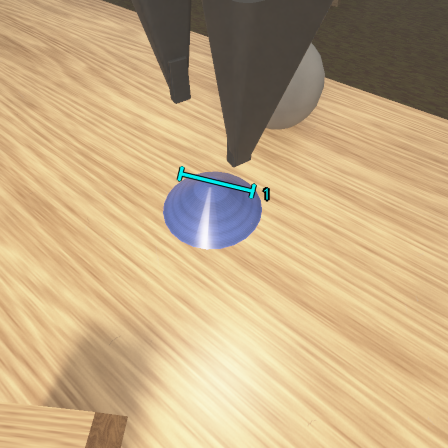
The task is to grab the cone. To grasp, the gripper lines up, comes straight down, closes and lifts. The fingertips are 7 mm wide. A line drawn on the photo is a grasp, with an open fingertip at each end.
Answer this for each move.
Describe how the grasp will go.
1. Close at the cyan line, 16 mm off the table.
It slips out of the fingers as they lift.
